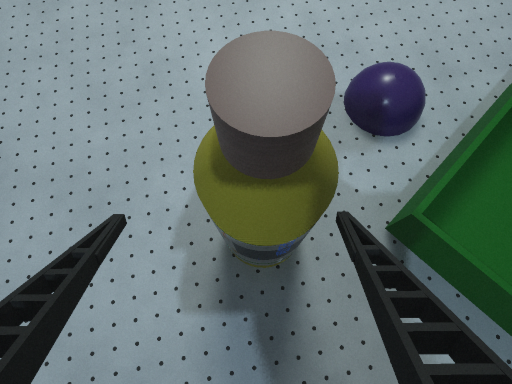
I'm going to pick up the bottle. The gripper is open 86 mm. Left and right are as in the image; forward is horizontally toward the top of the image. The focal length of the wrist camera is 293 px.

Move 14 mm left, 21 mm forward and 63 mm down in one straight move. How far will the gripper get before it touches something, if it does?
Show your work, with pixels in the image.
Path of the gripper's tip: (230, 217) to (219, 210)
Height above the table: 83 mm to 20 mm
After 19 mm, a finger hits the bottle at (318, 209).
Answer: About 19 mm

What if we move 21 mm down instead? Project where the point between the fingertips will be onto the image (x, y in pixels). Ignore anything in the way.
(234, 228)

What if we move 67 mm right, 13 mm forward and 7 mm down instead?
(383, 193)
